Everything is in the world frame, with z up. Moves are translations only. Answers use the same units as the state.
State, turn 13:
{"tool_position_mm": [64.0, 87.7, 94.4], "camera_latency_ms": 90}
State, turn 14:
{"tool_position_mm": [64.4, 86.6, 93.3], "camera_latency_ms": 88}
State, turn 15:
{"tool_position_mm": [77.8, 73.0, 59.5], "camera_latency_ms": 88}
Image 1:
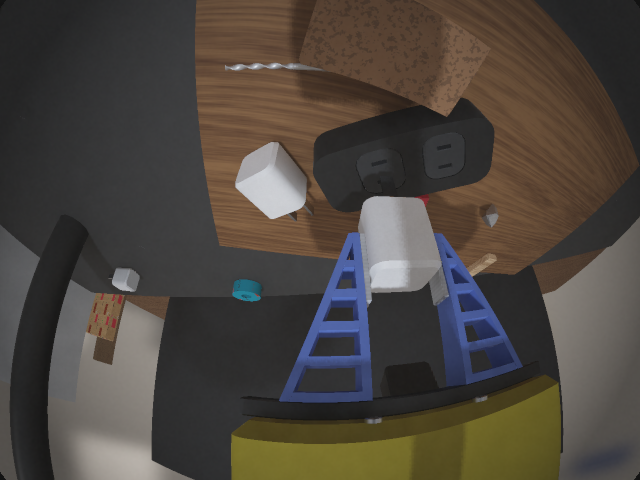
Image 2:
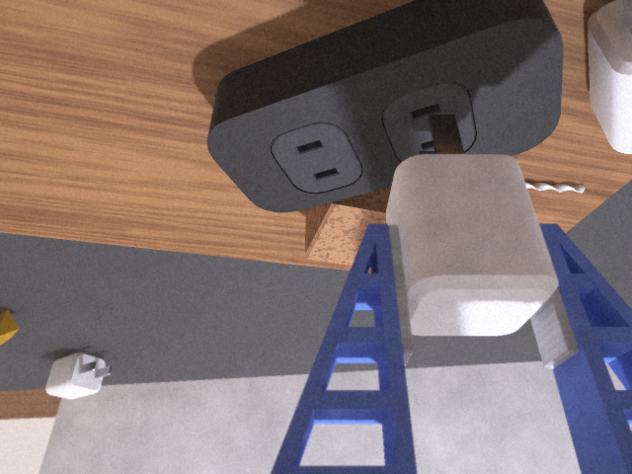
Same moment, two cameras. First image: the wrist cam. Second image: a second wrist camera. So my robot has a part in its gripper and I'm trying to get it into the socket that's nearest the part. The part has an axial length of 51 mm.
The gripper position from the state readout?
[77.8, 73.0, 59.5]
